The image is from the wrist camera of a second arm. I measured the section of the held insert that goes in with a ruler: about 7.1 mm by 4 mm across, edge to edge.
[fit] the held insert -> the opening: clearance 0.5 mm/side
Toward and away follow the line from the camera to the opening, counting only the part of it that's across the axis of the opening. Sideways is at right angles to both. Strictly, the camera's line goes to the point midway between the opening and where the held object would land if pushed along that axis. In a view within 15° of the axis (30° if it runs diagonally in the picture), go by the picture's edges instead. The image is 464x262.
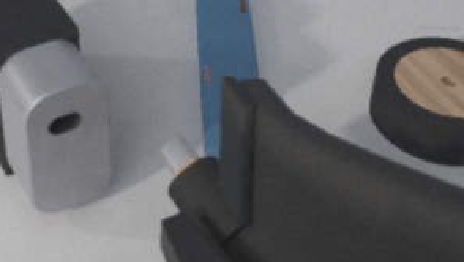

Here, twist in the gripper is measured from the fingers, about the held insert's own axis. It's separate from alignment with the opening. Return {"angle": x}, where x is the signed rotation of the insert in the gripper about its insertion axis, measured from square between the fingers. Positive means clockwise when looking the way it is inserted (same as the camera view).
{"angle": -31}

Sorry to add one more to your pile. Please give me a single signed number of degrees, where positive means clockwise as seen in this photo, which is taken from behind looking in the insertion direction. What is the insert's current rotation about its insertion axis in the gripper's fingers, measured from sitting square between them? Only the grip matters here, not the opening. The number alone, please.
-31

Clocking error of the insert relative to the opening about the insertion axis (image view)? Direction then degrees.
CCW 31 deg

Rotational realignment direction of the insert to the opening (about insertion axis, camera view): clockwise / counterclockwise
clockwise

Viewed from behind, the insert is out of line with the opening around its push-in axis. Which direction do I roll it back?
Clockwise

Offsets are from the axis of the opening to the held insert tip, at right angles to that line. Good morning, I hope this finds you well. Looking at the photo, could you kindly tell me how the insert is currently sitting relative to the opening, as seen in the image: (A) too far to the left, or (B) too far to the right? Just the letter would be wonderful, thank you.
B

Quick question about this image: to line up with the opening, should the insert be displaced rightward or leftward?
It should be displaced leftward.
